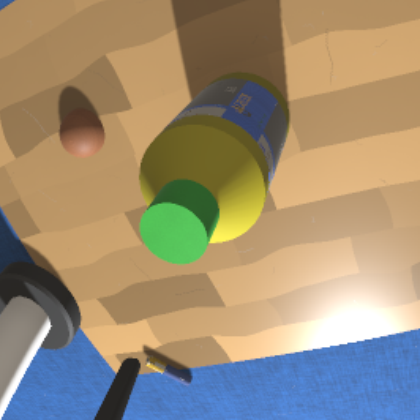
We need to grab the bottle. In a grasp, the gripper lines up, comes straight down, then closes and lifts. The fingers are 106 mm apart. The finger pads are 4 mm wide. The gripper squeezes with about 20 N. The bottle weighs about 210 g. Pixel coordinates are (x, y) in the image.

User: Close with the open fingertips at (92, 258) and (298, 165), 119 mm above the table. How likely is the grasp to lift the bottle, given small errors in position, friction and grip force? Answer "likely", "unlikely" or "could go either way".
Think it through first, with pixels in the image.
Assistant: Way in: clear.
The fingers overlap it by 9 mm from their tips.
Width at the pads: 27 mm
Once gripped, the pads press on it head-on.
Weight: about 210 g
Center of mass: (220, 154), 2 mm horizontally from the middle of where it's gripped
The pads can hold that.
Answer: likely
